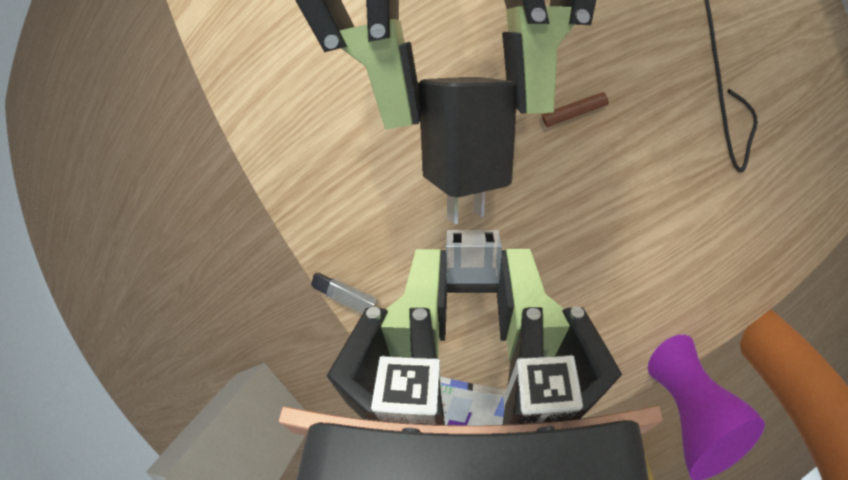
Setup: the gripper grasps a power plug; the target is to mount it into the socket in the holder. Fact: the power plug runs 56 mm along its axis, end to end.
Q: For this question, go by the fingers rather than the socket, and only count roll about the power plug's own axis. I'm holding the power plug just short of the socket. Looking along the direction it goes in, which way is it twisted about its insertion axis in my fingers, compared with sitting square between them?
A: Counterclockwise

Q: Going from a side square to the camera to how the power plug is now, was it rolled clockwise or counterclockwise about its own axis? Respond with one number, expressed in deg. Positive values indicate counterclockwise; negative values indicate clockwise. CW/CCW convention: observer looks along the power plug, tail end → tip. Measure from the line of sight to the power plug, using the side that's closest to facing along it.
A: 31.8

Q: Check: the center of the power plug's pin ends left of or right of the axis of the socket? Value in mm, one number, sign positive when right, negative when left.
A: -3

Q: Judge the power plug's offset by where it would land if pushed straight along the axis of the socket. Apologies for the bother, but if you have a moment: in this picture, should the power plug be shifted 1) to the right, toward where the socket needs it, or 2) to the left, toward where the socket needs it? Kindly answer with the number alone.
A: 1

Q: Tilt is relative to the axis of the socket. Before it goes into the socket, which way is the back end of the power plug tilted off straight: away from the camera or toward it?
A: The back end is tilted 2.3° toward the camera.

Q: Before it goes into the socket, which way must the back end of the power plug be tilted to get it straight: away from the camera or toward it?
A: The back end must be tilted 2.3° away from the camera.

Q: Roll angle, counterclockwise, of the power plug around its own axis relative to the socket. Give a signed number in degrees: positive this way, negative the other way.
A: 29.7

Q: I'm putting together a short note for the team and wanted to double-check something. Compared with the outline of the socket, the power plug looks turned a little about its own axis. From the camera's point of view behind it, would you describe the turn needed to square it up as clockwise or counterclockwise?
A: Clockwise

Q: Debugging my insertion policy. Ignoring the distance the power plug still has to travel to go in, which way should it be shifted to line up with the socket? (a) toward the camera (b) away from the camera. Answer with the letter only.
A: a

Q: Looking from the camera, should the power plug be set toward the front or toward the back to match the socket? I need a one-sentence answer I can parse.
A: It should be set toward the front.
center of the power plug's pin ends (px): [465, 217]
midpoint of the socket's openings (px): [473, 237]
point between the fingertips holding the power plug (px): [467, 110]
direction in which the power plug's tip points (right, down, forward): [0.04, 0.85, 0.53]
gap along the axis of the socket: 3 mm
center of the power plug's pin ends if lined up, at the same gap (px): [473, 229]
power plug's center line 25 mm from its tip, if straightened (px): [465, 159]
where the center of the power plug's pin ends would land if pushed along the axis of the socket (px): [465, 225]
